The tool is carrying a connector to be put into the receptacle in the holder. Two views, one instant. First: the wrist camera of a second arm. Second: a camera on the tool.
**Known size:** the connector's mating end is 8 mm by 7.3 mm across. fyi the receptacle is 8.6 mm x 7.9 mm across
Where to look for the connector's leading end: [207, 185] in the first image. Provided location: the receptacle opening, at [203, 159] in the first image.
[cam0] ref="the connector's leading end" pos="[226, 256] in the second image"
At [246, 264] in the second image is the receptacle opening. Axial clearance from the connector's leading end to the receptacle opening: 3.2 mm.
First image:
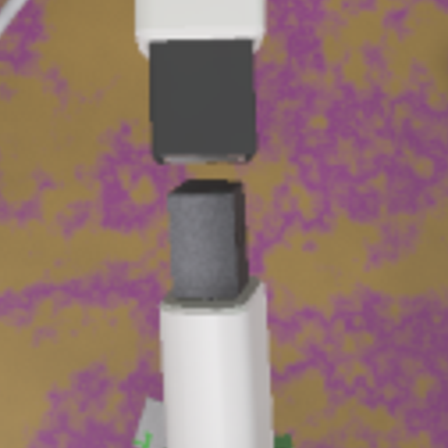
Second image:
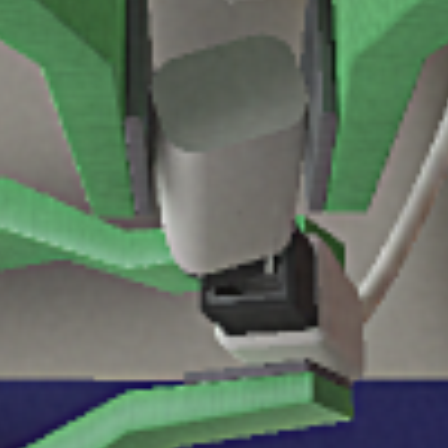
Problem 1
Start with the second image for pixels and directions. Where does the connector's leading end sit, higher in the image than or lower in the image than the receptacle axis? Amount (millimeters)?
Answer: 0.3 mm higher
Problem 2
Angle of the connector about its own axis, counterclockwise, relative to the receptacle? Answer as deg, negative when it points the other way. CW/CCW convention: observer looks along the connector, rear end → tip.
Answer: 16
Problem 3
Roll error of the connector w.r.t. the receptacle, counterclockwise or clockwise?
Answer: Counterclockwise
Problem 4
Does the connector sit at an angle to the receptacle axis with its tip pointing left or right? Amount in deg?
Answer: 15 degrees left
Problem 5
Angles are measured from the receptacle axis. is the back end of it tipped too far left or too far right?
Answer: right
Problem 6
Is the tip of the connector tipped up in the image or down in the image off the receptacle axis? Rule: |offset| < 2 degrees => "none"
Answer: none
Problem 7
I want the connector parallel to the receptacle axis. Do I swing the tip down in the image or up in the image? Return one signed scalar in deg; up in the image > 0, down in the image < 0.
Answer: 1
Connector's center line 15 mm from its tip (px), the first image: [214, 316]
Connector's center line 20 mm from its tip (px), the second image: [227, 201]
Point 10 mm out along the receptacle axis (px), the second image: [226, 242]
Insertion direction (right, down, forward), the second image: [0.34, 0.29, 0.89]
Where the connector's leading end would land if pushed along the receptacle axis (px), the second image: [232, 263]
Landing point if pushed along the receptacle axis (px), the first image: [206, 158]
